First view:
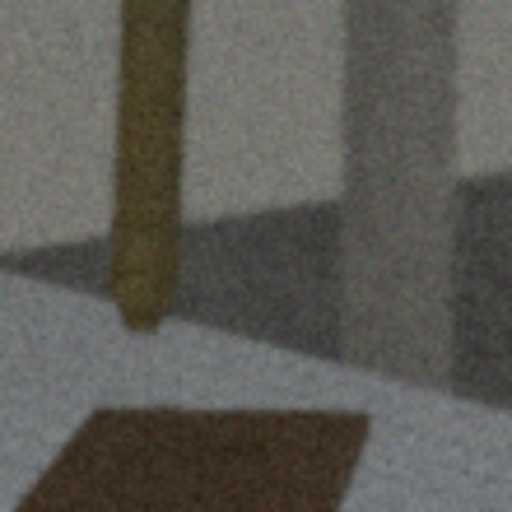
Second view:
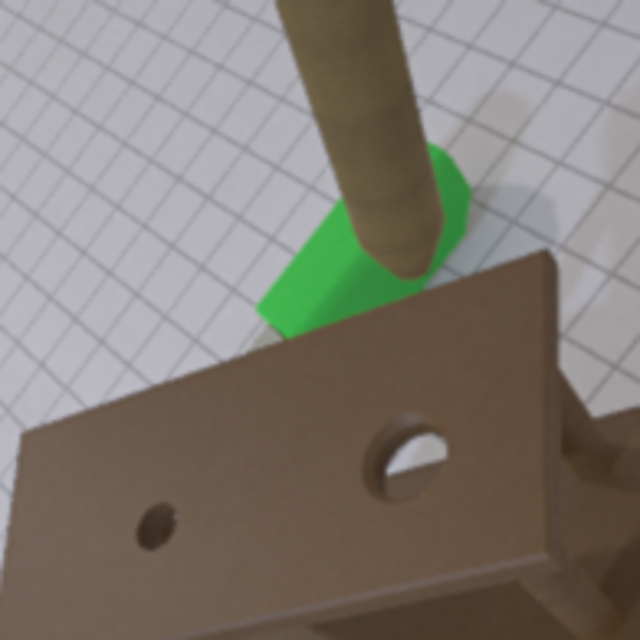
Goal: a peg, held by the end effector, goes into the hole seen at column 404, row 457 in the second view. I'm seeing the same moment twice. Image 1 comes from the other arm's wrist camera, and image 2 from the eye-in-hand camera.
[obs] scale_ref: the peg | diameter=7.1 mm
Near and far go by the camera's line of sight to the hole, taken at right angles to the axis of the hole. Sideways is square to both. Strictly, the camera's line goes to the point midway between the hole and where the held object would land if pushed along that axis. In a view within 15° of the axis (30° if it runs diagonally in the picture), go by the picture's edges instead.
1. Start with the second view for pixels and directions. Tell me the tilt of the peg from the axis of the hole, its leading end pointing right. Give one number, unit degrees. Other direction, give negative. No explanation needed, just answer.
-15
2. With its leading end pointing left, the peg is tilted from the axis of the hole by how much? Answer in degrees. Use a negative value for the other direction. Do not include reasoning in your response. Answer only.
+15
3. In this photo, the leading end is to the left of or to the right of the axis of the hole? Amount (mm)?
11.0 mm right
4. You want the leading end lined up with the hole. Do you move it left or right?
left
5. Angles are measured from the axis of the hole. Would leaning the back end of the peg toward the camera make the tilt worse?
Yes
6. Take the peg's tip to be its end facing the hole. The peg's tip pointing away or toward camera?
away
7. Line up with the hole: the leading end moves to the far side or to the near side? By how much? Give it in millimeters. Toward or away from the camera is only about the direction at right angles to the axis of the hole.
4.9 mm to the near side
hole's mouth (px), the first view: (232, 442)
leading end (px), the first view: (142, 331)
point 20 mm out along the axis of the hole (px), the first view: (229, 244)
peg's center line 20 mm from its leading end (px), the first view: (150, 132)
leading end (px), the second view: (410, 263)
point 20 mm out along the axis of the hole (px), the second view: (261, 315)
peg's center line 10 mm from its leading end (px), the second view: (381, 162)
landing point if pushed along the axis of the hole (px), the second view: (467, 338)
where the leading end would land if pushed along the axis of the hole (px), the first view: (144, 425)
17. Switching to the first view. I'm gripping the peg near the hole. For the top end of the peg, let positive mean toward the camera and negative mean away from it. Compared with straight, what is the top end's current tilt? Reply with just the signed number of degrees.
-18
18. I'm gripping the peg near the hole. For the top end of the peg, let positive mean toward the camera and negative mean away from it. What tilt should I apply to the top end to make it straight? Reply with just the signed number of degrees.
18
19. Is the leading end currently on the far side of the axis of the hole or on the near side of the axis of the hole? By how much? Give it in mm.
7.8 mm to the far side
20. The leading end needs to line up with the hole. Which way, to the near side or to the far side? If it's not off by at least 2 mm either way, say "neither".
near side
